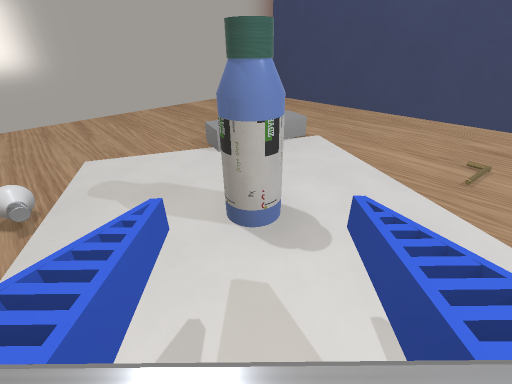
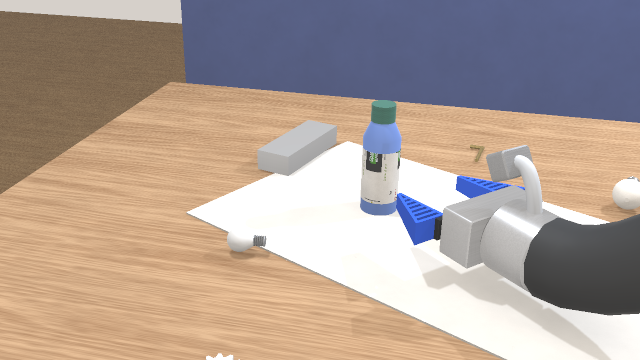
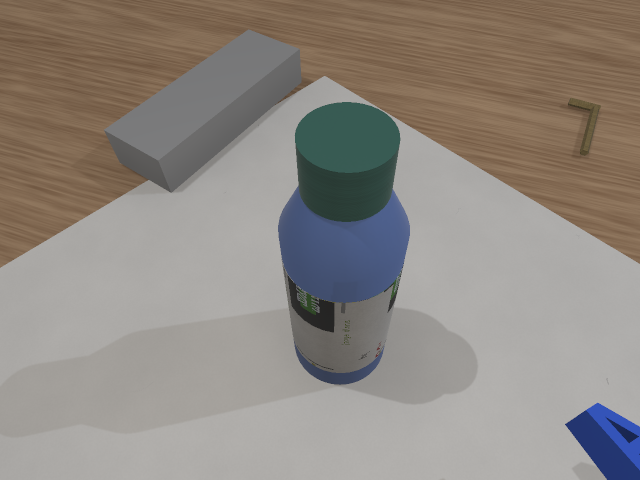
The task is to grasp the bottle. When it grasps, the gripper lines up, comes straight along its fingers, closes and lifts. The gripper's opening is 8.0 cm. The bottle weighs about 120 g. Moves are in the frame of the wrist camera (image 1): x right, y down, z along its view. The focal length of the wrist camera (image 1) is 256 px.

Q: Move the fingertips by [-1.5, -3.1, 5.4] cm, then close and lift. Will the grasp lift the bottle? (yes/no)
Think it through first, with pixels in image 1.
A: Open fingertips: [172, 159] and [296, 158]
Their height above the table: 5.3 cm
Way in: clear.
The fingers overlap it by 0.4 cm from their tips.
They meet a corner or a slope.
That's too steep for friction to hold.
Answer: no

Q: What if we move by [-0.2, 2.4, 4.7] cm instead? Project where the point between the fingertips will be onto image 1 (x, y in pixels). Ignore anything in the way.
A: [254, 245]

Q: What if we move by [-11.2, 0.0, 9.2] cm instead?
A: [115, 203]

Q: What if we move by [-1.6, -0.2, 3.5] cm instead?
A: [228, 205]

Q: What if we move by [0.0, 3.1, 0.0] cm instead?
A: [257, 284]

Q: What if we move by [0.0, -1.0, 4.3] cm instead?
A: [257, 190]

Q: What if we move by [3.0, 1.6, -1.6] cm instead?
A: [338, 258]

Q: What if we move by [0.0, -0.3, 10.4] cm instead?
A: [257, 199]

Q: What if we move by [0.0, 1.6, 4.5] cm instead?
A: [257, 233]
